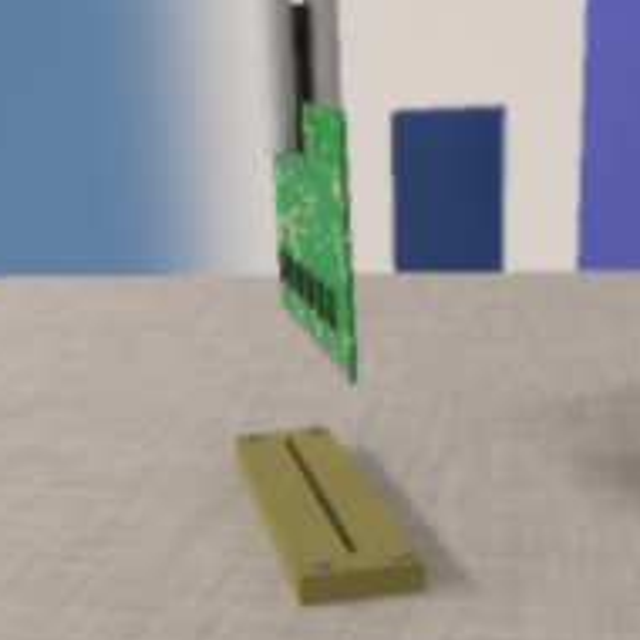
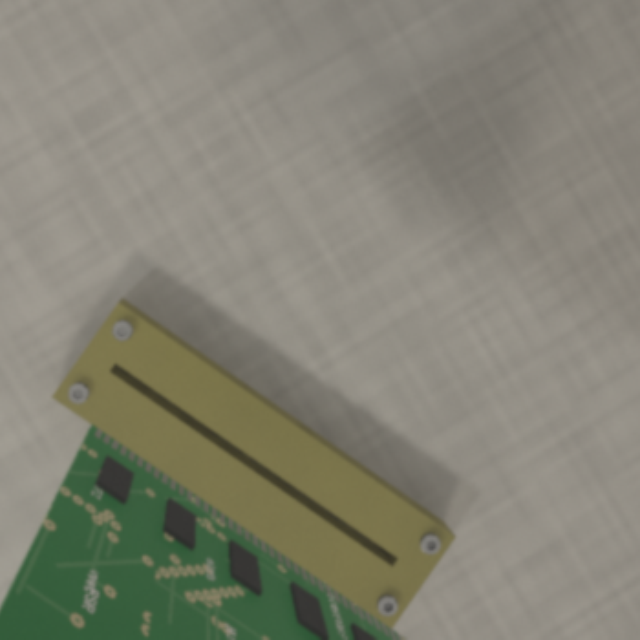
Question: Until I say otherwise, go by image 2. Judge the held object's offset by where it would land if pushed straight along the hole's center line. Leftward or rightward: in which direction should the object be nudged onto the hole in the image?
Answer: Leftward
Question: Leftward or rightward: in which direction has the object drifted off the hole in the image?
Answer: Rightward
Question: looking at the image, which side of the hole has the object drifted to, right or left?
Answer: right
